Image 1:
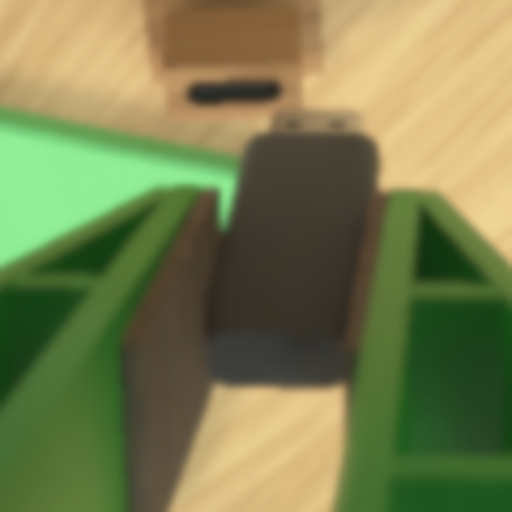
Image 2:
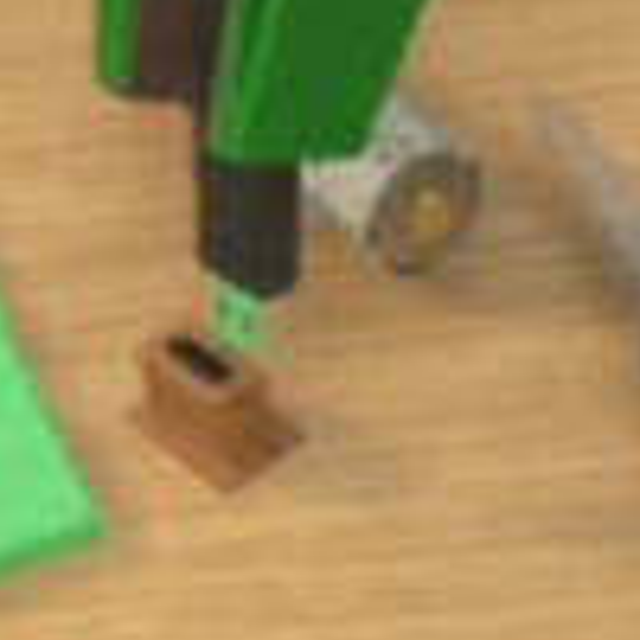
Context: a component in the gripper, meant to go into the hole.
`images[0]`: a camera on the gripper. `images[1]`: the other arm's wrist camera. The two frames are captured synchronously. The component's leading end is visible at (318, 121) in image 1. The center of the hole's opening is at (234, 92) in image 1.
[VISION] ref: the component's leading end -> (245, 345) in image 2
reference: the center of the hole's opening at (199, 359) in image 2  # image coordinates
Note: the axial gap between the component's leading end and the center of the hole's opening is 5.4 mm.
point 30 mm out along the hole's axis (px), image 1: (233, 348)
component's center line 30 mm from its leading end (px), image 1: (287, 304)
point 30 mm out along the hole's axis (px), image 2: (143, 96)
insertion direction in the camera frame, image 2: [0.11, 0.60, 0.79]
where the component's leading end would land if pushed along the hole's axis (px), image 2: (254, 389)
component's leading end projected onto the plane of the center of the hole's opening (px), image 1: (316, 80)
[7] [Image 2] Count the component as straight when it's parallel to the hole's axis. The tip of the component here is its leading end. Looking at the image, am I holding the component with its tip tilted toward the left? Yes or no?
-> Yes
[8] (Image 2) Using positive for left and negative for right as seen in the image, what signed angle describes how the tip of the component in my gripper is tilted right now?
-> 11°
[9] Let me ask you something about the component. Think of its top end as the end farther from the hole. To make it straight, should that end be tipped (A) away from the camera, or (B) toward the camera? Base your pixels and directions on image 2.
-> B
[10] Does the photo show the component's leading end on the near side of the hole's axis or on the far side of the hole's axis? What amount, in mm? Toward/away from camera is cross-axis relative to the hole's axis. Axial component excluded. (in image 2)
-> near side, 6 mm
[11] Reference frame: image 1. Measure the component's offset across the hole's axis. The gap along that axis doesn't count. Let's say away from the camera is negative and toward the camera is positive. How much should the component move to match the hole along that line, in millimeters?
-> -1 mm
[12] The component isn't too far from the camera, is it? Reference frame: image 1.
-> No, it isn't.
